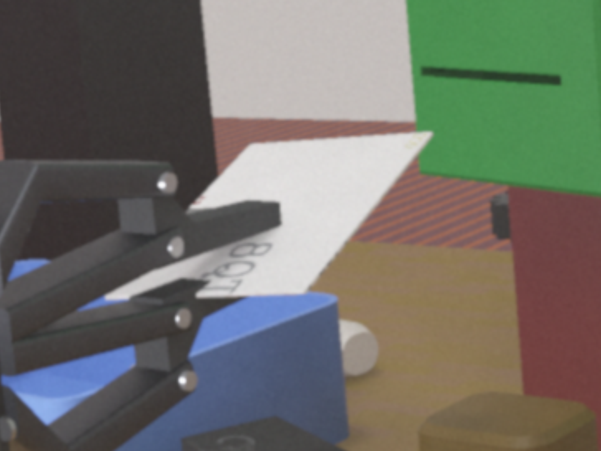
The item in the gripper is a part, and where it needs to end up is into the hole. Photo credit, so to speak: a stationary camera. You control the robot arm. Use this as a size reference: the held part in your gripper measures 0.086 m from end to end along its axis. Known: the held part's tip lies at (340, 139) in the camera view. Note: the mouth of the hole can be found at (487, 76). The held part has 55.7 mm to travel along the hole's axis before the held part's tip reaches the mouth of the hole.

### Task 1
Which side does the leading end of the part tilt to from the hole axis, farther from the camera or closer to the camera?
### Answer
farther

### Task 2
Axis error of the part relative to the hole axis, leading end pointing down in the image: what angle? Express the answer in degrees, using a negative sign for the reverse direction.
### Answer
-19

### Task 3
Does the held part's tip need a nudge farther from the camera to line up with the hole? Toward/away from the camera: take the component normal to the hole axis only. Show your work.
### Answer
Leading end at (340, 139), hole at (487, 76)
Gap along the axis ≈ 55.7 mm
Pushed straight in, it lands at (490, 105)
Its miss has a component of 3.9 px farther from the camera
Scale that way ≈ 2.45 px/mm
Offset = 3.9 / 2.45 = 1.6 mm
=> no

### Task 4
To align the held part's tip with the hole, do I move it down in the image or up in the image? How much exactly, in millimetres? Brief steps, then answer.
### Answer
Leading end at (340, 139), hole at (487, 76)
Gap along the axis ≈ 55.7 mm
Pushed straight in, it lands at (490, 105)
Its miss has a component of 28.8 px down in the image
Scale that way ≈ 3.55 px/mm
Offset = 28.8 / 3.55 = 8.1 mm
=> up, 8.1 mm

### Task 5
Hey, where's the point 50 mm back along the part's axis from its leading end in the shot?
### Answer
(264, 225)

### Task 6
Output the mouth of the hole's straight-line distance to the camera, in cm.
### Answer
59.7 cm

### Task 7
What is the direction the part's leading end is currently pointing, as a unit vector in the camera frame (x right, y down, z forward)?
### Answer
[0.42, -0.43, 0.80]
